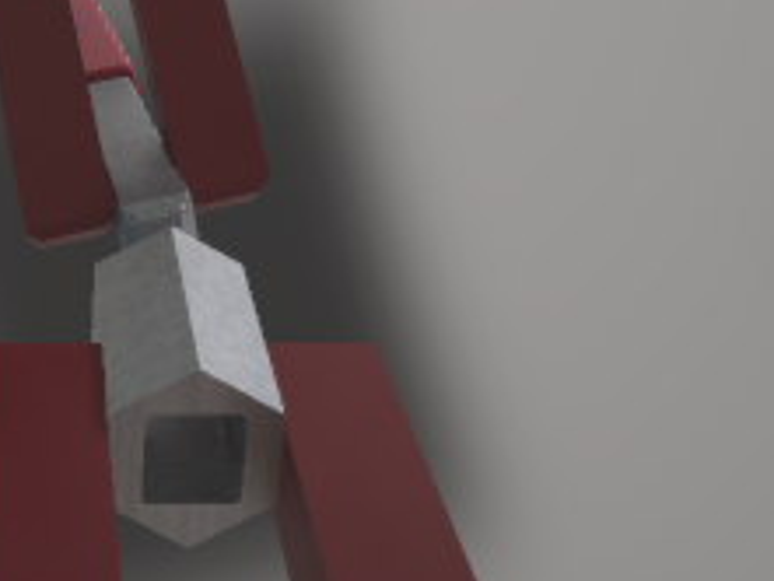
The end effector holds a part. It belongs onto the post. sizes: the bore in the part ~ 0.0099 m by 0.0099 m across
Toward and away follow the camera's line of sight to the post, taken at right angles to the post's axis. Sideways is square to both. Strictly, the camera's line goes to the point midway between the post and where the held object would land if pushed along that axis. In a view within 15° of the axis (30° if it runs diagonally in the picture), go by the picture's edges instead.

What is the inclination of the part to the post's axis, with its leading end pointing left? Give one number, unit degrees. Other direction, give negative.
-6
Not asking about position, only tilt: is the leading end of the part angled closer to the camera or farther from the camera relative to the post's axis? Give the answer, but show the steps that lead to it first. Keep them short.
If it were straight, the part would be seen about 26° from end-on
It's seen about 31° from end-on
Its rear end leans 31 - 26 = 5° farther from the camera, so its leading end points closer to the camera
Answer: closer
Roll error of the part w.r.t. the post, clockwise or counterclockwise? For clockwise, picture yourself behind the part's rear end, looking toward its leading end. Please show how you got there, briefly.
Across its leading end, its midline runs from (93, 301) to (238, 302)
Matched to the post, that would run from (94, 315) to (238, 287)
So it's rolled about 12° clockwise
Answer: clockwise
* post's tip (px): (162, 238)
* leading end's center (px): (166, 301)
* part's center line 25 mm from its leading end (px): (189, 436)
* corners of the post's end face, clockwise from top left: (128, 217), (186, 203), (197, 260), (138, 274)
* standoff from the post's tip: 17.2 mm
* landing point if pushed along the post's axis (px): (144, 245)
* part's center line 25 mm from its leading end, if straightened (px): (207, 408)
